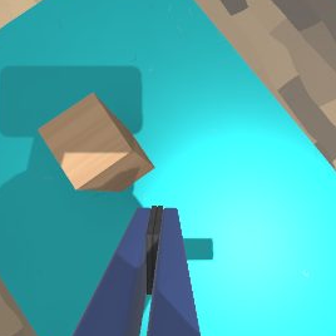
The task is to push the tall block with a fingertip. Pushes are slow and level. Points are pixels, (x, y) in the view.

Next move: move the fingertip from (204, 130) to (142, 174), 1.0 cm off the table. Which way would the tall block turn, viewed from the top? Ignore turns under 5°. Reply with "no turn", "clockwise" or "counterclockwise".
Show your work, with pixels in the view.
In the view, it goes mostly left.
The center of mass is at (110, 153). Projected to the push's height, it's at (124, 160).
The push's line passes below the center of mass.
Pushing left, below the center of mass, turns it clockwise.
Answer: clockwise
